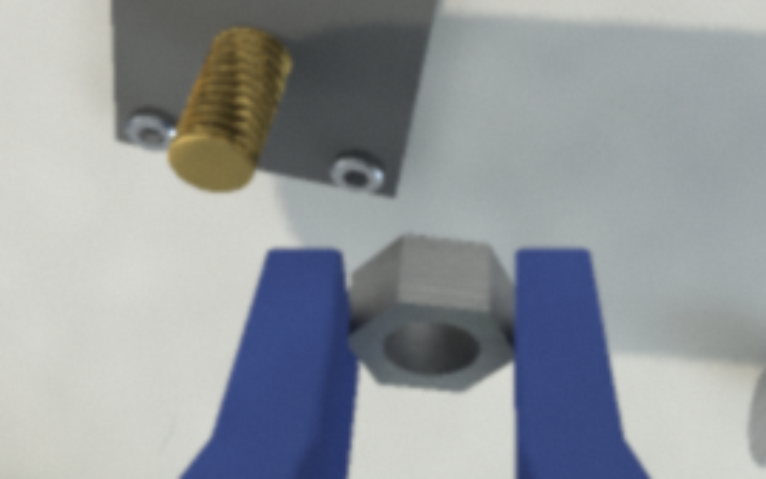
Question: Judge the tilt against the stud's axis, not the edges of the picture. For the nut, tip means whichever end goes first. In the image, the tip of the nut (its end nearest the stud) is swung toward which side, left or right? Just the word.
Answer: left

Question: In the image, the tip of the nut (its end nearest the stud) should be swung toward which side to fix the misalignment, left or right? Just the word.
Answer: right

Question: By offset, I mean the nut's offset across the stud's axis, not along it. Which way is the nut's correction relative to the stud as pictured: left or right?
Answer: Left

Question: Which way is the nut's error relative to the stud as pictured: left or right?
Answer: Right

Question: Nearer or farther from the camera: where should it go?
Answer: nearer

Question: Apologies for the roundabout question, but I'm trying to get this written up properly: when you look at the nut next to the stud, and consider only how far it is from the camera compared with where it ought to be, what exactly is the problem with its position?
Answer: It's too far from the camera

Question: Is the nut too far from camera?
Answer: Yes
